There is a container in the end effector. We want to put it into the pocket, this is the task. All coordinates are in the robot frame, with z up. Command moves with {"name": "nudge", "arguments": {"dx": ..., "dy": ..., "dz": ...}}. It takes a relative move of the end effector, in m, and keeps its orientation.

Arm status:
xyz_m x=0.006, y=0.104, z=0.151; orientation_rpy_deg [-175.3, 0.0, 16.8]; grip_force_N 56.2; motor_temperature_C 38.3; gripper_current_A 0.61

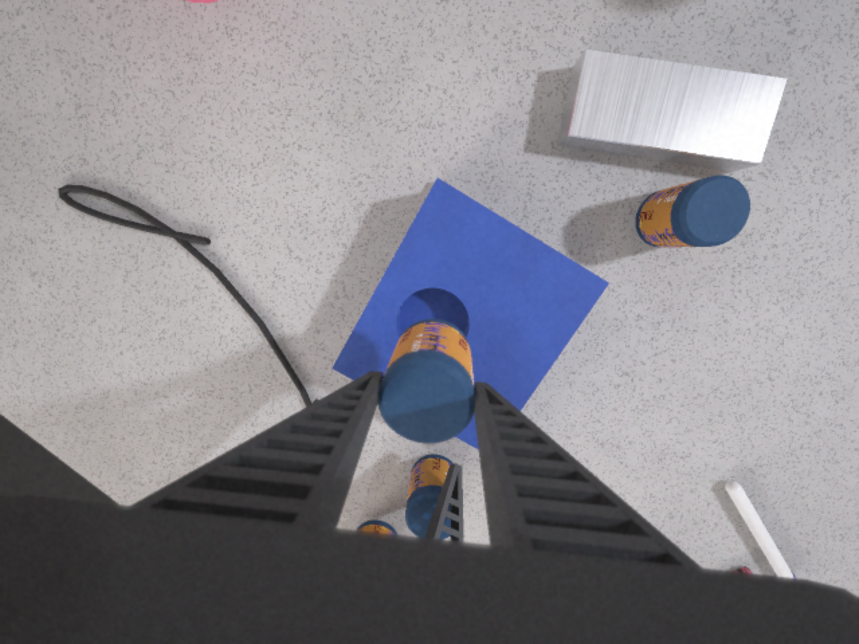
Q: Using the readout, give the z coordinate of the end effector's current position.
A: 0.151
